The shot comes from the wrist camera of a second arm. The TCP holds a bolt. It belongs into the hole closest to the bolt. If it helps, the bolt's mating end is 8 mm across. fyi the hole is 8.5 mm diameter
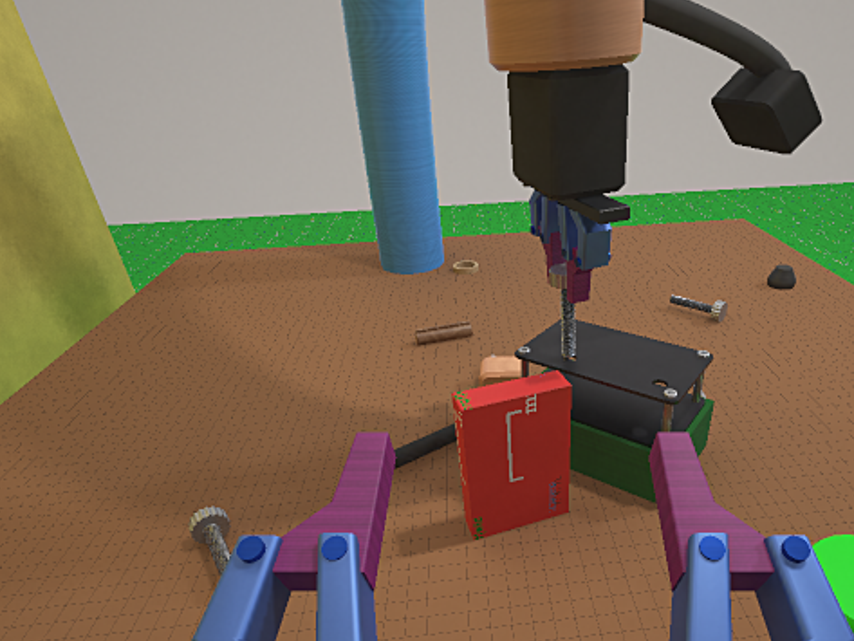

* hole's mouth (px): [569, 357]
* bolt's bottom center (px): [568, 354]
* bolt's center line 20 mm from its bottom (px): [567, 323]
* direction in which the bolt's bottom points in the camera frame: [0.06, 0.84, 0.54]
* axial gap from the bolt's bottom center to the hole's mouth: 3.2 mm
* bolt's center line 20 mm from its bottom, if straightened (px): [569, 323]
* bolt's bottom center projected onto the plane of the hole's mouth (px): [568, 359]

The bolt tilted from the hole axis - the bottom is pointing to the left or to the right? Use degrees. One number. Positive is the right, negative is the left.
2

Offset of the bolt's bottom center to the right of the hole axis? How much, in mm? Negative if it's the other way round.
-0.9
